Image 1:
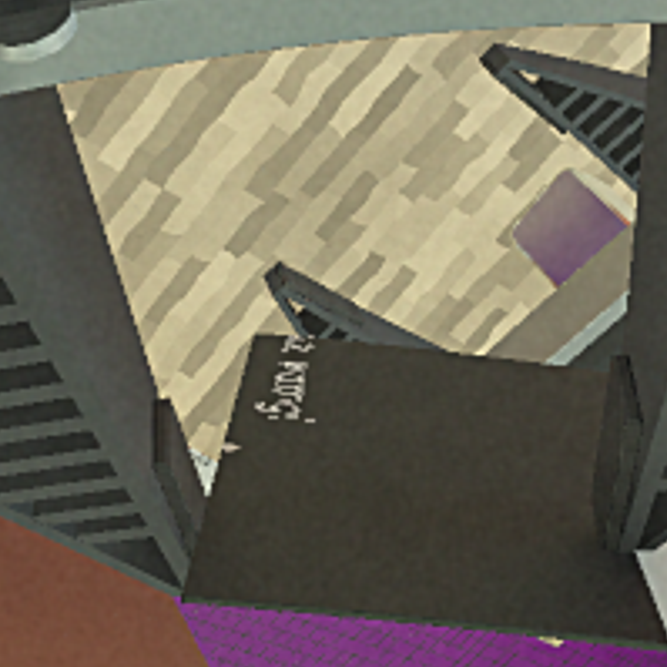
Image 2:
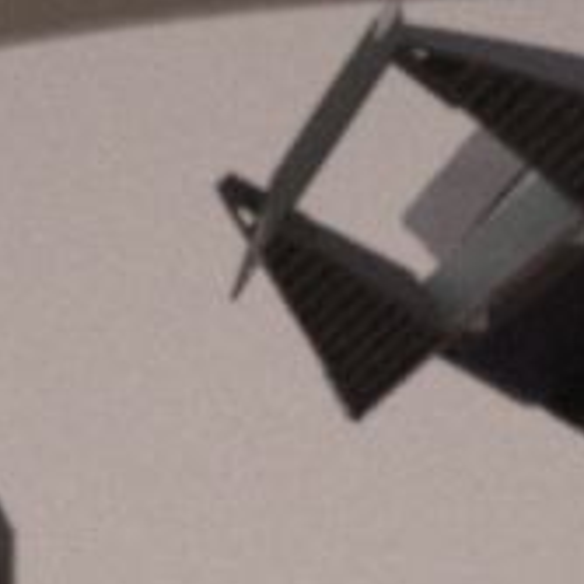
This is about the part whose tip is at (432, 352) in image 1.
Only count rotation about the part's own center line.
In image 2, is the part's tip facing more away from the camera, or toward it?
toward
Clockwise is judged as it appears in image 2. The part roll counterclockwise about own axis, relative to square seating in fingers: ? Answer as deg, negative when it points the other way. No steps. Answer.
11.8
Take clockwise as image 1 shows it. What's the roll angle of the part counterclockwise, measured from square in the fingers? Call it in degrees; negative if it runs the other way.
-11.8
